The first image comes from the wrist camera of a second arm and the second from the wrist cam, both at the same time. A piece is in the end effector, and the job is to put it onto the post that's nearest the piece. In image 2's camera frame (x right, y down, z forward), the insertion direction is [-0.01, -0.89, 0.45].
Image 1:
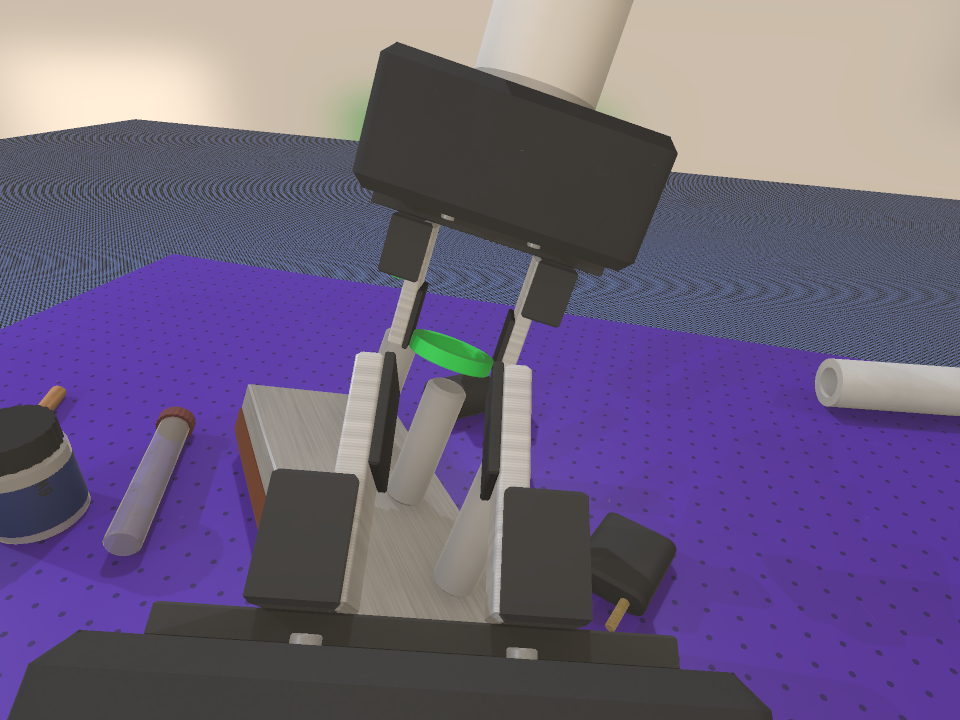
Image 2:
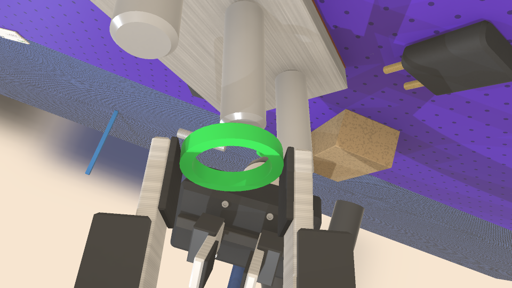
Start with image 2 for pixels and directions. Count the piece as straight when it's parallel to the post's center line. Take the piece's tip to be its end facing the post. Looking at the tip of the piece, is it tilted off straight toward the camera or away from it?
Away

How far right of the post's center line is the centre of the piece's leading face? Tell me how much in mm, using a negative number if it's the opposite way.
-3.9
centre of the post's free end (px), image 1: (448, 385)
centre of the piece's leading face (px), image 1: (449, 359)
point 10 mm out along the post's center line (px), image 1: (456, 365)
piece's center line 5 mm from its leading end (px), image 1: (453, 349)
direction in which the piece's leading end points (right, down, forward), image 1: [-0.37, 0.91, 0.19]
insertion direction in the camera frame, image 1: [-0.36, 0.88, 0.31]
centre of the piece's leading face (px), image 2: (232, 152)
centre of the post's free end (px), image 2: (243, 128)
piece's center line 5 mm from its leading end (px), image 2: (232, 164)
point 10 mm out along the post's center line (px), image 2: (242, 151)
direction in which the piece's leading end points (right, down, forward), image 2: [-0.02, -0.83, 0.56]
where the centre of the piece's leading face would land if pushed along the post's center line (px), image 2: (233, 126)
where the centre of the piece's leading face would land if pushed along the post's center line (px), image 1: (440, 381)

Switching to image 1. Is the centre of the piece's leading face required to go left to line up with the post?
no

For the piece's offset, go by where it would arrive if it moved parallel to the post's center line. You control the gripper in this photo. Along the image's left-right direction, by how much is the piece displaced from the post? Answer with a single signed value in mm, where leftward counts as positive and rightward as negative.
+3.9 mm
